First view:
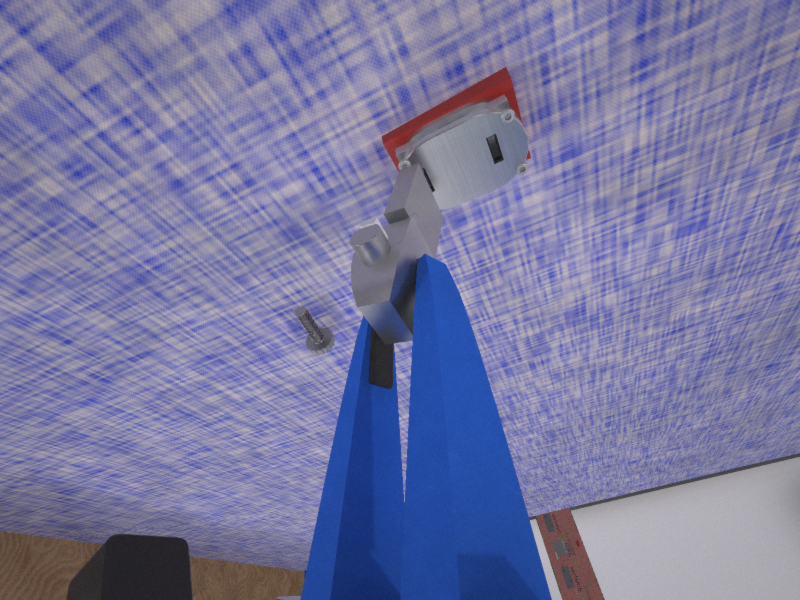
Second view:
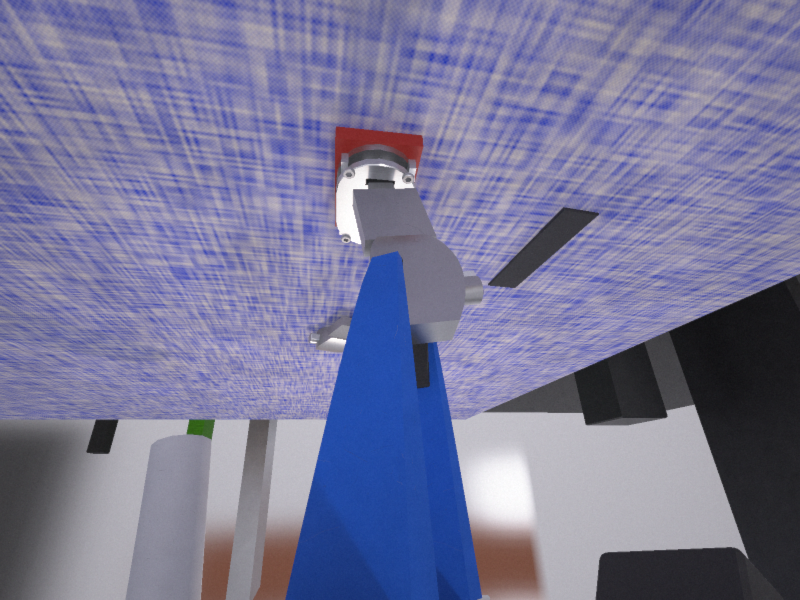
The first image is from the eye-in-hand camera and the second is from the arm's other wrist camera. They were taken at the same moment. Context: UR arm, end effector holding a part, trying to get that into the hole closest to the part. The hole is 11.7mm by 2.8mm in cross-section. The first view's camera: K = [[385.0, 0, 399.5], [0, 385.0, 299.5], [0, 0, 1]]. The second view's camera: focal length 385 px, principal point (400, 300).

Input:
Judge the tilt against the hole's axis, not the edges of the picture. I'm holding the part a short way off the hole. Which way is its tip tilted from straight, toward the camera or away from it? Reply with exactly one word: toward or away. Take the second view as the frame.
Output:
away

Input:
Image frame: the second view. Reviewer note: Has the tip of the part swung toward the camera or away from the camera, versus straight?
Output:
The tip has swung 11° away from the camera.

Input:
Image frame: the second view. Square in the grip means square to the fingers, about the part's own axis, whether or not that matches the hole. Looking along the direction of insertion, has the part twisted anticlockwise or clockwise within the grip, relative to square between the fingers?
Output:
clockwise

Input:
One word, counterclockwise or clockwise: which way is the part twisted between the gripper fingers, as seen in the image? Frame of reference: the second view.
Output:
clockwise

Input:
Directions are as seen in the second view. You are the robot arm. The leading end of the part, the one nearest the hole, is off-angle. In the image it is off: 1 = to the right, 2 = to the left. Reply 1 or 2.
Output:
2

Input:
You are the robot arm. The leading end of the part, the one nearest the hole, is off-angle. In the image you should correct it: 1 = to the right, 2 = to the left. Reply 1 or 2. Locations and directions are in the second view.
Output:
1

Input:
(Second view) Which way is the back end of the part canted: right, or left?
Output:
It's canted right.
